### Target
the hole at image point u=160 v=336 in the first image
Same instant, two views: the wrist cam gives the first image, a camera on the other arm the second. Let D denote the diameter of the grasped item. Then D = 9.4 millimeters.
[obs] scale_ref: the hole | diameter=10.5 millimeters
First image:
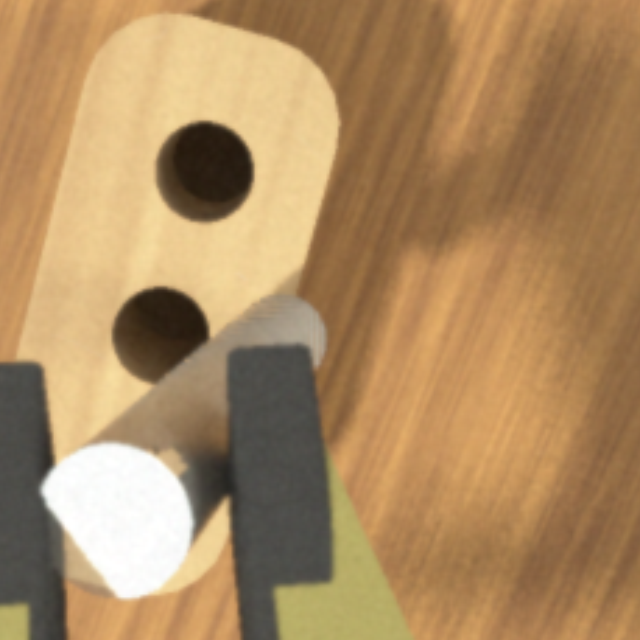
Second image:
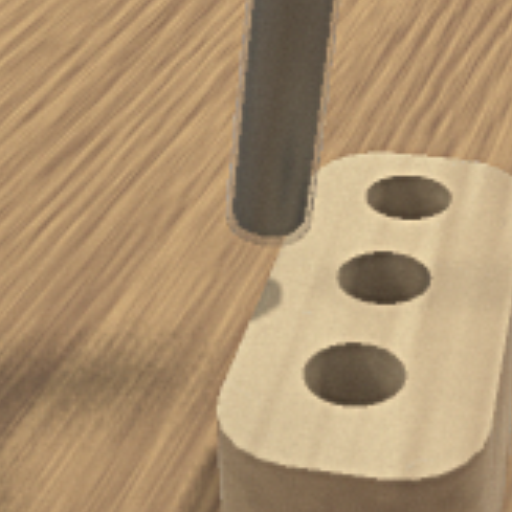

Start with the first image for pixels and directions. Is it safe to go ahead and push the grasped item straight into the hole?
No. Swing the grasped item's back end 7° right, pivoting on its tip. Shift the grasped item 12.8 mm left and 0.8 mm toward the bottom of the picture. Then guide it straight in.
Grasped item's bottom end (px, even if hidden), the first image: (281, 338)
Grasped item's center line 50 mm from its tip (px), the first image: (204, 422)
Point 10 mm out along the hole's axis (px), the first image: (155, 348)
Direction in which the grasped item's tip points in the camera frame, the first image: [0.15, -0.22, 0.96]
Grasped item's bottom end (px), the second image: (267, 225)
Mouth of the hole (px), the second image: (383, 277)
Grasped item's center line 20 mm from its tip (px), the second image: (286, 58)
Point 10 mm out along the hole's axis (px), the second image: (385, 200)
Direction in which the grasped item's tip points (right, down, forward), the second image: [-0.11, 0.87, 0.48]
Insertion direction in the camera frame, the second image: [0.01, 0.87, 0.49]
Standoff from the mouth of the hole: 7.8 mm
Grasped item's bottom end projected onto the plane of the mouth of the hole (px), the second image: (269, 285)
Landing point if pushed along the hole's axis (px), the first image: (281, 329)

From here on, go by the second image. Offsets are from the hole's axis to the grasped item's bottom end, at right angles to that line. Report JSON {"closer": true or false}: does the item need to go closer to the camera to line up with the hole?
{"closer": false}
